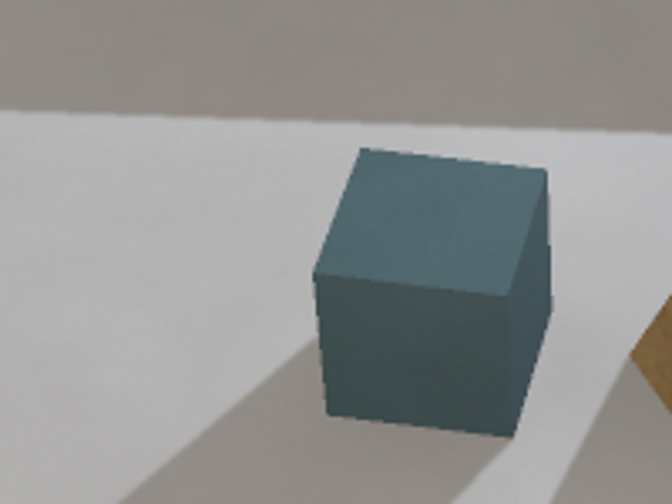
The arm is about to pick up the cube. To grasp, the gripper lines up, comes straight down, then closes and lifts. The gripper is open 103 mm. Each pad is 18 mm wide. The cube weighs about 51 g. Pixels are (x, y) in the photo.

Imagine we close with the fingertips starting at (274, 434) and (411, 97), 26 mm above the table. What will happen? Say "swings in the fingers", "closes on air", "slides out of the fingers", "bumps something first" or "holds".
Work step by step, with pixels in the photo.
Way in: clear.
The fingers overlap it by 13 mm from their tips.
Width at the pads: 37 mm
Once gripped, the pads press on it head-on.
Weight: about 51 g
Center of mass: (436, 292), 16 mm horizontally from the middle of where it's gripped
The pads can hold that.
Answer: holds
